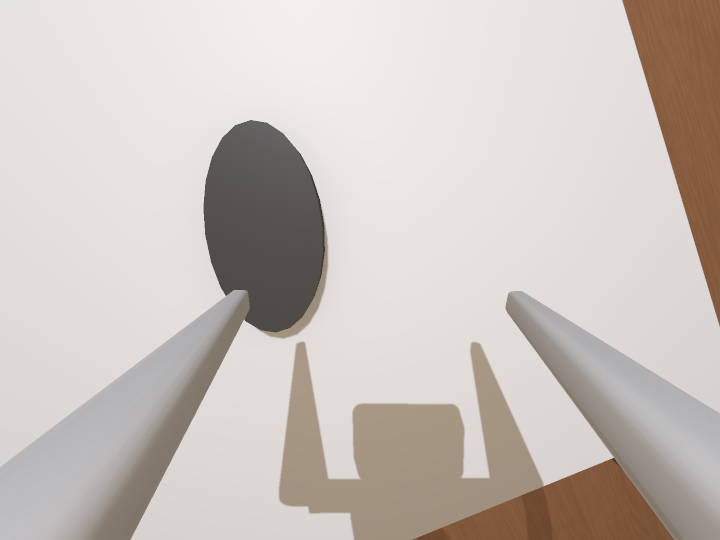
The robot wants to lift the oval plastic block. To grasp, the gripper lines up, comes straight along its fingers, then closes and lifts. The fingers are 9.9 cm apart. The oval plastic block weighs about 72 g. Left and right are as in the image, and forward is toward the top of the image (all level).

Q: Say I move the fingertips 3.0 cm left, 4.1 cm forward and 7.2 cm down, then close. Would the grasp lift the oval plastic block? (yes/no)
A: no

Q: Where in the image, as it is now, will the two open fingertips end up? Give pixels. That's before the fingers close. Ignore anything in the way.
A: [228, 198] and [403, 200]

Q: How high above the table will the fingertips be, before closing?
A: 0.5 cm

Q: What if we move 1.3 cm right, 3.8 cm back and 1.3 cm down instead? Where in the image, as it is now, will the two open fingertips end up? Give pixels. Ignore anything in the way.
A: [291, 379] and [517, 379]

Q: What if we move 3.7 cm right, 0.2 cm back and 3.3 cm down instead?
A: [347, 287] and [553, 288]

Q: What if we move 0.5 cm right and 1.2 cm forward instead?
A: [260, 269] and [521, 270]

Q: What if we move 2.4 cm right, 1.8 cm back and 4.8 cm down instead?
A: [322, 311] and [509, 312]

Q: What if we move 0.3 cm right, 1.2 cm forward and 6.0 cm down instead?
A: [286, 252] and [467, 253]

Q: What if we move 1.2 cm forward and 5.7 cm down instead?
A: [279, 252] and [462, 253]

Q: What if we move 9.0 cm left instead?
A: [8, 300] and [273, 301]

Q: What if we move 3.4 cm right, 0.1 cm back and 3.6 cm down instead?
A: [340, 284] and [542, 285]
